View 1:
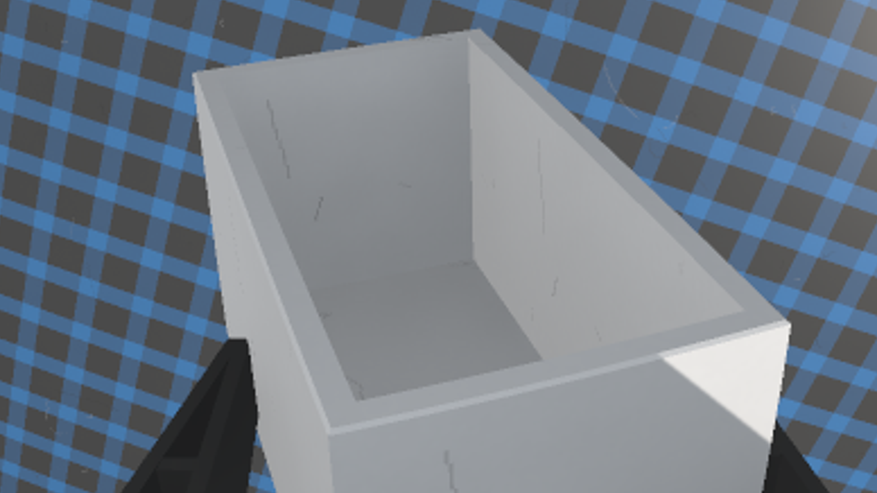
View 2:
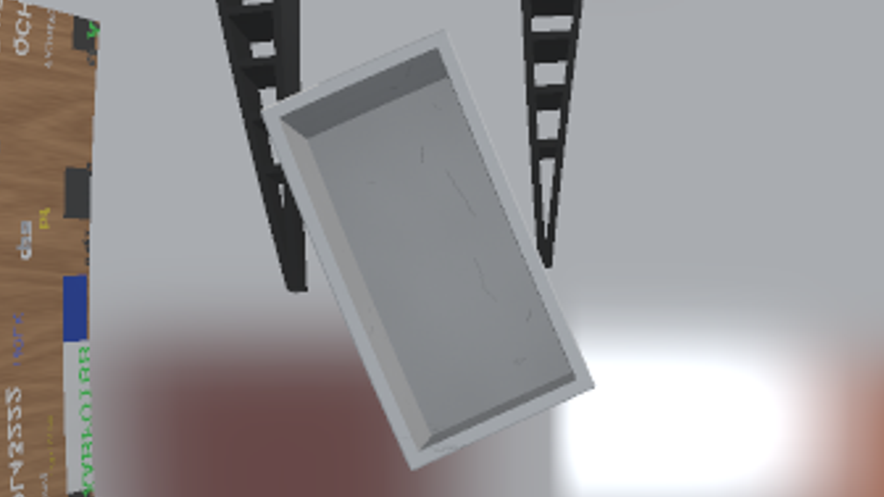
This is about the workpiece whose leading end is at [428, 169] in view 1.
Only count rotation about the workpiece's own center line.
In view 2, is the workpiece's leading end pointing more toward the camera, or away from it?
Toward
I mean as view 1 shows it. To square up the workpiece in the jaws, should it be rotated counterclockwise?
No
